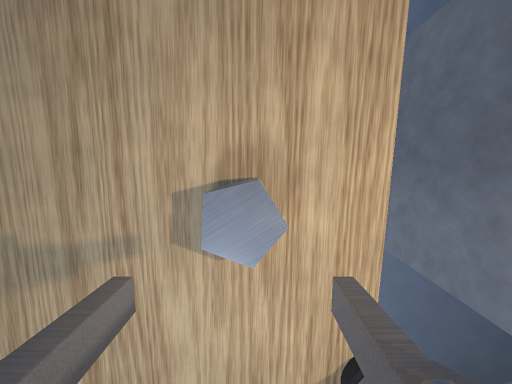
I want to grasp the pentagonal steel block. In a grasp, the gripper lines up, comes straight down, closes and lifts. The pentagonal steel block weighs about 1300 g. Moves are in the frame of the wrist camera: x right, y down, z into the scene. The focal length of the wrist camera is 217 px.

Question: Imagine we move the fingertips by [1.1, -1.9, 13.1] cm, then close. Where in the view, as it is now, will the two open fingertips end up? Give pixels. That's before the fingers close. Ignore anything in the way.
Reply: [216, 216] and [298, 216]

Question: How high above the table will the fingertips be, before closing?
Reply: 0.7 cm

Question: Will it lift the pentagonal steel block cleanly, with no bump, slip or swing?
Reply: No.

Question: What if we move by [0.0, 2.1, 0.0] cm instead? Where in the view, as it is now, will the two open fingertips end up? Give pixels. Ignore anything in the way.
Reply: [134, 341] and [331, 341]

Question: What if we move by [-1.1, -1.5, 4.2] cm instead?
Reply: [154, 239] and [290, 239]

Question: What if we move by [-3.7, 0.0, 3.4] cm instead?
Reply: [102, 267] and [248, 267]
